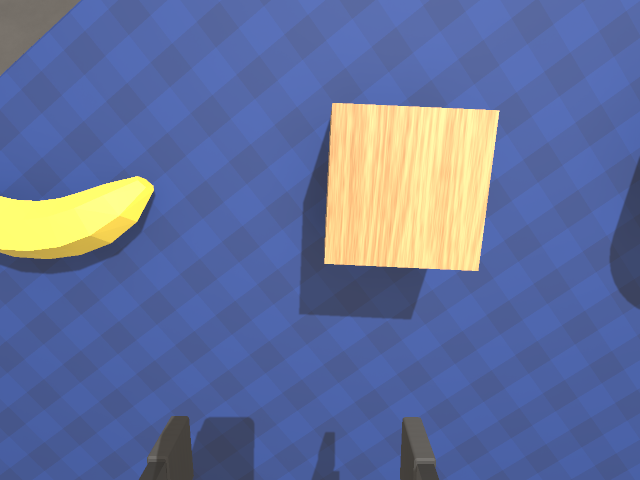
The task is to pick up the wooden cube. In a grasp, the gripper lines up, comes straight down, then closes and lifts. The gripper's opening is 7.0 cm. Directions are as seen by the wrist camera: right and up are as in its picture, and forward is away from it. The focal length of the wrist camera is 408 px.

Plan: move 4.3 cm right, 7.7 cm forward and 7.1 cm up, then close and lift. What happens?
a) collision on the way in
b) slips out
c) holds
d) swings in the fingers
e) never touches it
c

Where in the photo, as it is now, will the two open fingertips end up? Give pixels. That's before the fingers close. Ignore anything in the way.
(320, 237) and (454, 237)
